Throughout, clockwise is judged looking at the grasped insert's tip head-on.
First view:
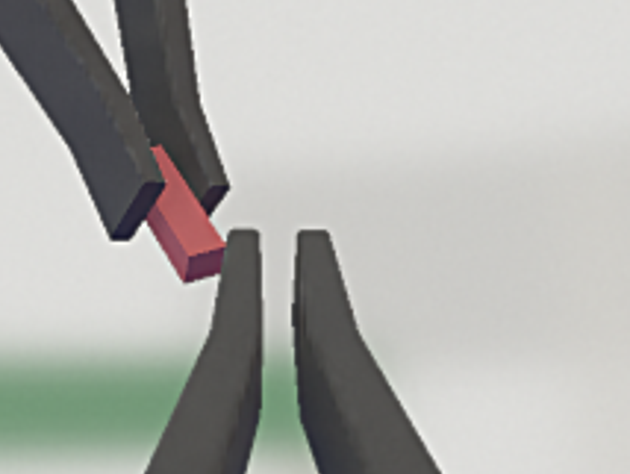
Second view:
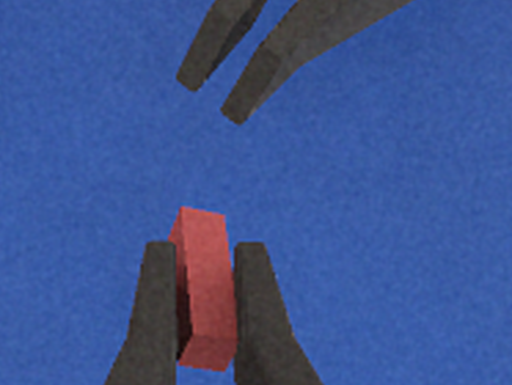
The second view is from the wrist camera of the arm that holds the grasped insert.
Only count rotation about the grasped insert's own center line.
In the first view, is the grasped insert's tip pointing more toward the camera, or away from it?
toward

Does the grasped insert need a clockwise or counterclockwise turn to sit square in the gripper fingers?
clockwise

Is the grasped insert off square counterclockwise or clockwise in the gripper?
counterclockwise
